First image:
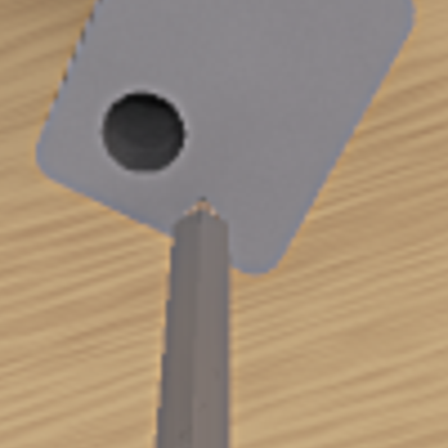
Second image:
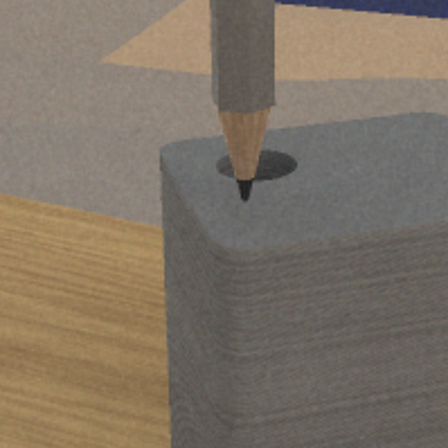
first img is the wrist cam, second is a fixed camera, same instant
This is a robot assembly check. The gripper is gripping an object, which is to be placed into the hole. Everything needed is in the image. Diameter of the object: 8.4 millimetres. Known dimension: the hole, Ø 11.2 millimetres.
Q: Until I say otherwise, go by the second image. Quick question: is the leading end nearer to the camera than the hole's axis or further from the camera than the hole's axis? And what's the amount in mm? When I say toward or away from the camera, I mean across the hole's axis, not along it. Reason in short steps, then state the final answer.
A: The second image: leading end at (245, 200), hole at (256, 164)
The first image: leading end at (202, 200), hole at (143, 133)
Let g be the gap along the axis, d the offset away from the second image's camera, and s the offset to the right in the second image
s ≈ -1.6 mm
In the second image it looks -4.5 mm out along the axis: 0.92 g + 0.38 d = -4.5
In the first image it looks 9.8 mm across the axis (right is positive): -0.87 d + 0.49 s = 9.8
Solving: g = 0.1 mm, d = -12.2 mm
So: Nearer, 12.2 mm
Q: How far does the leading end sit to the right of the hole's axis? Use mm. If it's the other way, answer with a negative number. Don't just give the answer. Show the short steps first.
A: Leading end at (245, 200), hole at (256, 164)
Gap along the axis ≈ 0.2 mm
Pushed straight in, it lands at (245, 201)
Its miss has a component of 11.9 px to the left
Scale that way ≈ 7.48 px/mm
Offset = 11.9 / 7.48 = 1.6 mm
So: -1.6
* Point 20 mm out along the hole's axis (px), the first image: (133, 184)
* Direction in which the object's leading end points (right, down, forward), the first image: [-0.02, -0.52, 0.85]
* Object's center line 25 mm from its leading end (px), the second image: (242, 17)
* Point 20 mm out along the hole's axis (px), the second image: (254, 26)
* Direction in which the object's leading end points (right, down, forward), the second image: [0.00, 0.94, 0.34]
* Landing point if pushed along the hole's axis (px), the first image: (202, 200)
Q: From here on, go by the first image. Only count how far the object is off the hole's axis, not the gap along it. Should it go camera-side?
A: Yes.
